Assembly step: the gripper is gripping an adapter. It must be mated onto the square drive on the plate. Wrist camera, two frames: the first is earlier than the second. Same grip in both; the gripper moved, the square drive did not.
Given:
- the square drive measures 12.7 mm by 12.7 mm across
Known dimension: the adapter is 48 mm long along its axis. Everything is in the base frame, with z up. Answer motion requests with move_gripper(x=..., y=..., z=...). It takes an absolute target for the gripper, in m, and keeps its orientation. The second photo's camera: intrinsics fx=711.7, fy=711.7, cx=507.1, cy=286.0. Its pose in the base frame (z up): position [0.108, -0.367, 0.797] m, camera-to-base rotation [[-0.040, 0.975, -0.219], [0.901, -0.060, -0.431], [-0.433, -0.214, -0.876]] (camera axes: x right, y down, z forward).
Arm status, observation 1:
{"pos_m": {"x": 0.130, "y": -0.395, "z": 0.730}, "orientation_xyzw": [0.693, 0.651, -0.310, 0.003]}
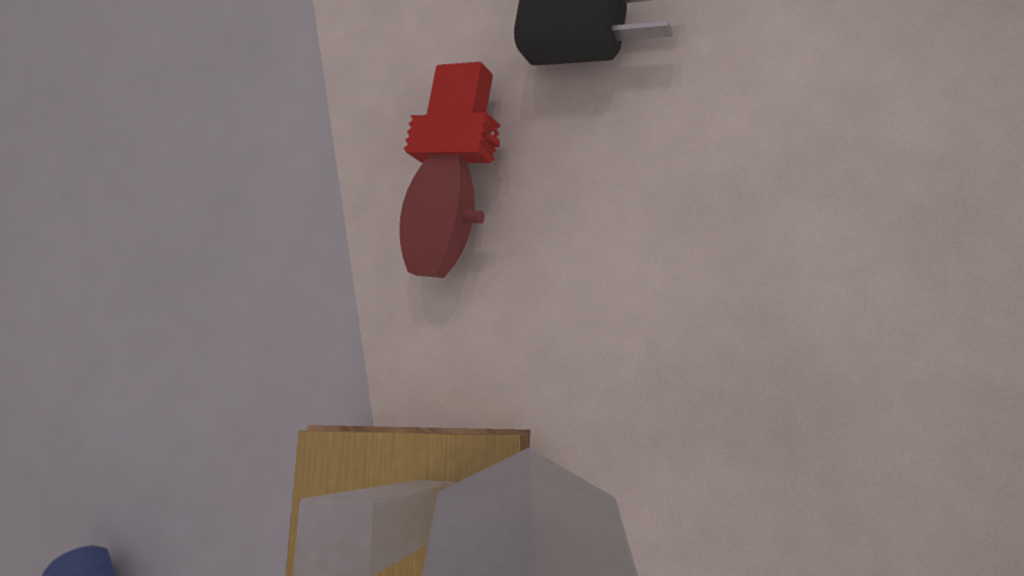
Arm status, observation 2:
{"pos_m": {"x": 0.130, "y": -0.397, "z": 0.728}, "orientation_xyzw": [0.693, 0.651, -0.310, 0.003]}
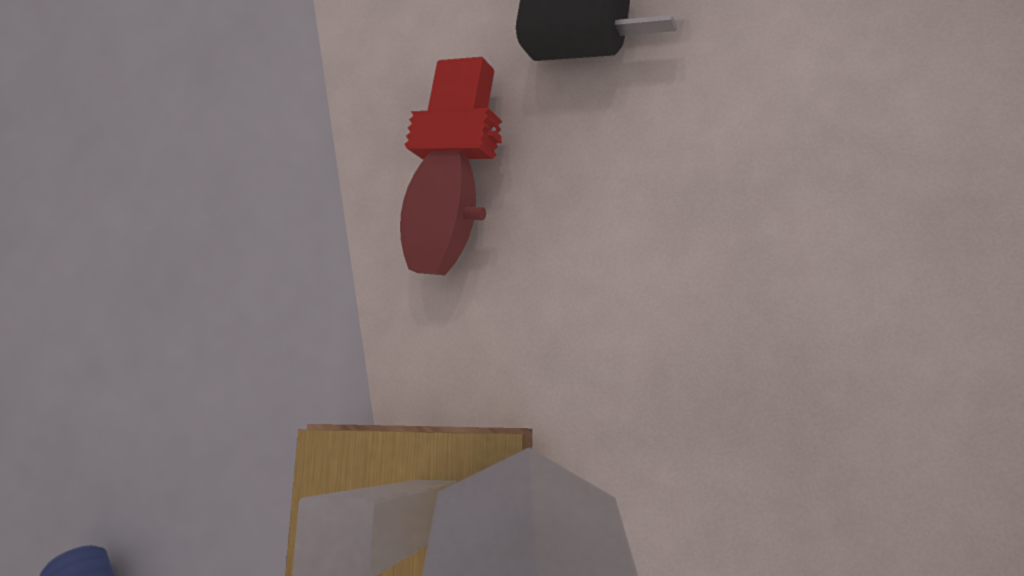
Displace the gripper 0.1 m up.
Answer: move_gripper(x=0.130, y=-0.397, z=0.828)
